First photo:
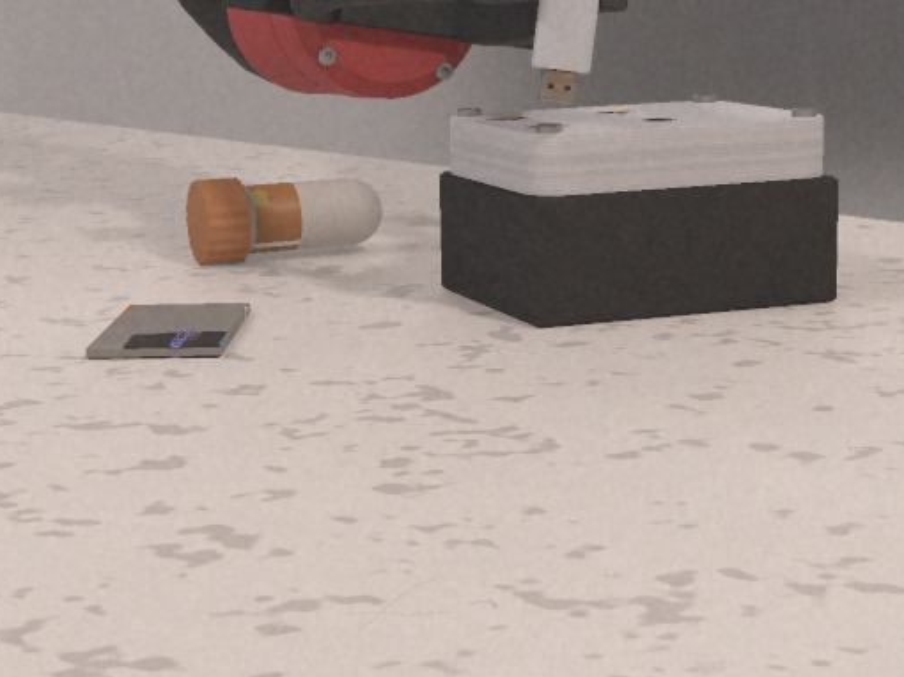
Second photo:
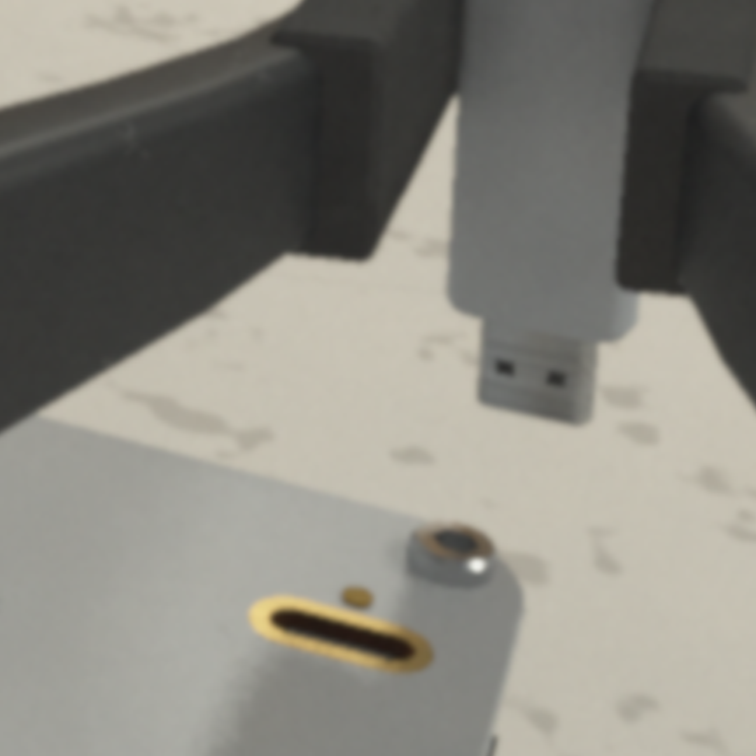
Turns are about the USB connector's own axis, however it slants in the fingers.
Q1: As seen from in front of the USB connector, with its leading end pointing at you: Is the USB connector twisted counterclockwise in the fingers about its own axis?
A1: Yes
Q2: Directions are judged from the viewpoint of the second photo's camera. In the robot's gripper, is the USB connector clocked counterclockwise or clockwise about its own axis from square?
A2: Clockwise
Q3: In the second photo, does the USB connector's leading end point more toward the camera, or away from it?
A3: Away
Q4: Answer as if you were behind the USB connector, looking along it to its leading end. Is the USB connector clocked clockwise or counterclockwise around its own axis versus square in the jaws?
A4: Clockwise
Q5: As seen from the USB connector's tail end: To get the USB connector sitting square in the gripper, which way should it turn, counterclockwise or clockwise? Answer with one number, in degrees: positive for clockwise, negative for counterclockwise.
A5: -13
